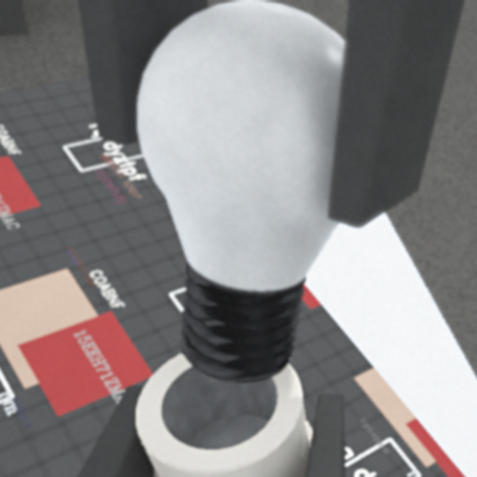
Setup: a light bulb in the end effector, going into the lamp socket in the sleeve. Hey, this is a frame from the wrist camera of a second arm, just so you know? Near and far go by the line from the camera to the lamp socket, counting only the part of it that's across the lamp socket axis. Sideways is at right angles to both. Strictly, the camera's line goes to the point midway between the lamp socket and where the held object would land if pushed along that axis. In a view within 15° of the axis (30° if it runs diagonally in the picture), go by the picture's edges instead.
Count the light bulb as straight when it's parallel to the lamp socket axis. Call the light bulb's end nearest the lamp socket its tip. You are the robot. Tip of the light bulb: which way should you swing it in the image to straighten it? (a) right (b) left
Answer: a
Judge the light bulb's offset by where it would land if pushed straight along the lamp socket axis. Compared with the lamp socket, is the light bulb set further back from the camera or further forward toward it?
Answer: Further back
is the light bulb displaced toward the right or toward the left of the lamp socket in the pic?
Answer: toward the right
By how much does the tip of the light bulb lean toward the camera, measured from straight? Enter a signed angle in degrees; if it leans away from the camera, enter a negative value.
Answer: 9°
